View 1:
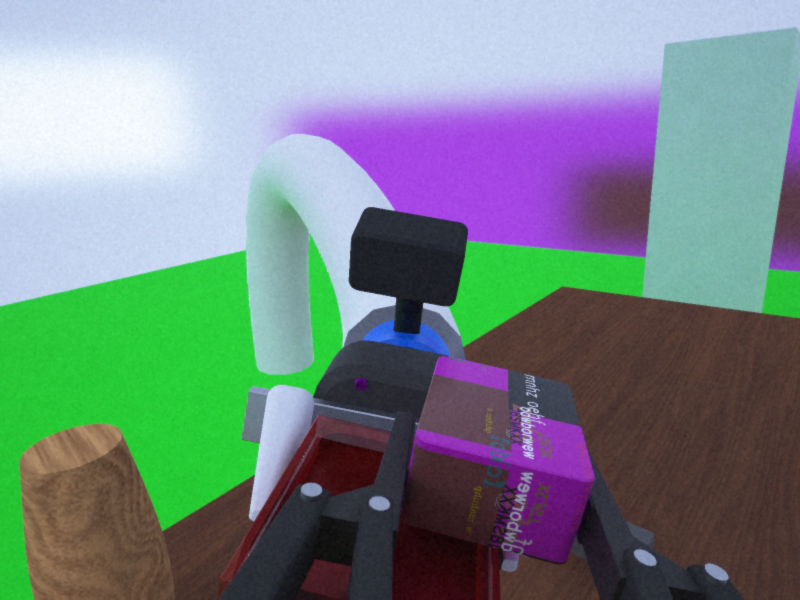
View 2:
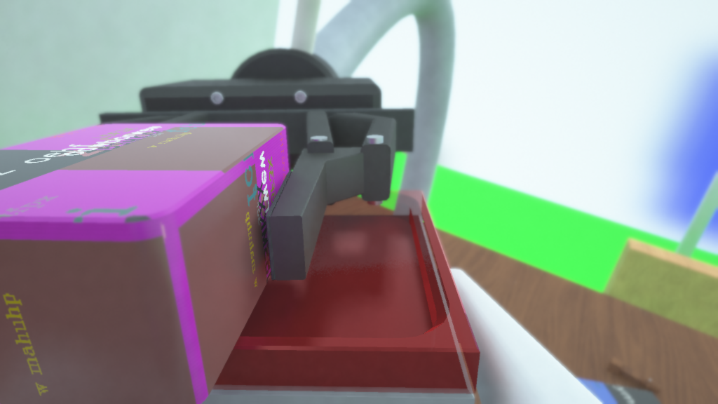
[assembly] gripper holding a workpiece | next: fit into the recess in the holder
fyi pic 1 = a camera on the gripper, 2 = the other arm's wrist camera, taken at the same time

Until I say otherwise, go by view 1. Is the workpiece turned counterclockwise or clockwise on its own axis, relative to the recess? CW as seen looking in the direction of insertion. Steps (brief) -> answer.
Across its leading end, its midline runs from (413, 462) to (558, 499)
Matched to the recess, that would run from (413, 463) to (558, 497)
So it's rolled about 2° clockwise
=> clockwise

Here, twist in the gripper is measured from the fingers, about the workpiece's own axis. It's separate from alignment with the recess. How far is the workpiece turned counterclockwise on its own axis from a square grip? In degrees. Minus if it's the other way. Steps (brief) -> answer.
Across its leading end, its midline runs from (413, 462) to (558, 499)
Square in the fingers, that would run from (413, 466) to (557, 495)
So it's rolled about 5° clockwise
=> -5

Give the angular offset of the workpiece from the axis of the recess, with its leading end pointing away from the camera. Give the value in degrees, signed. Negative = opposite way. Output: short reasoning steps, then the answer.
If it were straight, the workpiece would be seen about 56° from end-on
It's seen about 56° from end-on
Its back end leans 56 - 56 = 0°
=> 0

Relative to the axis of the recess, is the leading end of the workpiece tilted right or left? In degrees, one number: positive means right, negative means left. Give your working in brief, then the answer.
Leading end at (484, 480)
20 mm back along its center line: (499, 422)
If it were straight, that would be at (499, 422)
The difference has a component of 0.0 px right
At about 3.56 px/mm, that's 0.0 / 3.56 = 0.0 mm
Its back end leans asin(0.0 / 20) = 0° that way
=> 0

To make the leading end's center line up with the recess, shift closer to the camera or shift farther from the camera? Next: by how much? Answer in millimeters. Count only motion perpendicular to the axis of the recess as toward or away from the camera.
21.7 mm closer

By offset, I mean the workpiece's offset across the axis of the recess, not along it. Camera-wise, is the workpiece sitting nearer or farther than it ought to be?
farther

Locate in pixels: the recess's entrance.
(387, 503)

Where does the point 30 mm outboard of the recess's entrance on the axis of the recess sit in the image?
(406, 405)

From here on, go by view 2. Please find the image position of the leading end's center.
(146, 286)

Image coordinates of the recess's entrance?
(307, 239)

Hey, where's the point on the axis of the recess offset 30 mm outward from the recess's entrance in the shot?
(299, 105)

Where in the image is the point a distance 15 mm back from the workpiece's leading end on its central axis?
(129, 210)

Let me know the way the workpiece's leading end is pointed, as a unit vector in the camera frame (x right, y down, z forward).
[0.01, 0.94, 0.35]

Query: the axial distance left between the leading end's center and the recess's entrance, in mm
0.2

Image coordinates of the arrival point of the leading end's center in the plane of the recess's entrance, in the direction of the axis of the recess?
(147, 287)

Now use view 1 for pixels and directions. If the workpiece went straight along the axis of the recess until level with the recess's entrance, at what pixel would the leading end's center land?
(484, 481)

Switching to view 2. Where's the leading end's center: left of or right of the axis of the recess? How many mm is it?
31.9 mm left

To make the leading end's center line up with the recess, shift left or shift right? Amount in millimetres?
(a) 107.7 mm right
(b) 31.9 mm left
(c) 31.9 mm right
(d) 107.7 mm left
c
